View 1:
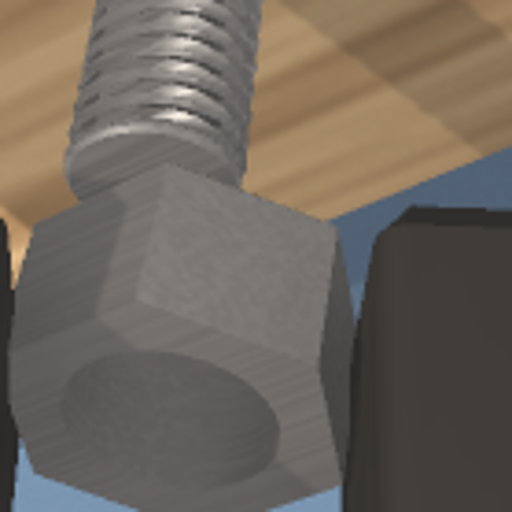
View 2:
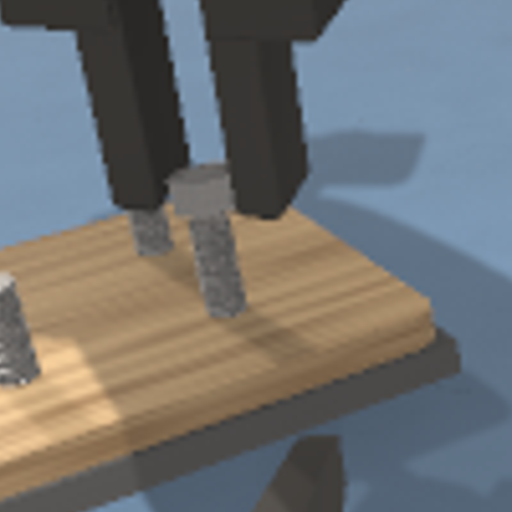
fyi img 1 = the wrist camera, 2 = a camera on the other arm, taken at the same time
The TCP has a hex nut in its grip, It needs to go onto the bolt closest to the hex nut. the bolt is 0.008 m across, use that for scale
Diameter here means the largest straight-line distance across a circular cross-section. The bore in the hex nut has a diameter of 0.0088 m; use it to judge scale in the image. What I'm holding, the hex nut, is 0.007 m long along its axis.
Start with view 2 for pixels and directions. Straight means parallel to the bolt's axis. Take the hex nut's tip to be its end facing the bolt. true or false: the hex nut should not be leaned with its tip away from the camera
false

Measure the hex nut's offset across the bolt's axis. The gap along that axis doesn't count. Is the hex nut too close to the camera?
Yes.

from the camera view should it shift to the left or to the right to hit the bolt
to the left

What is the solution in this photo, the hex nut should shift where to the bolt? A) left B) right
A
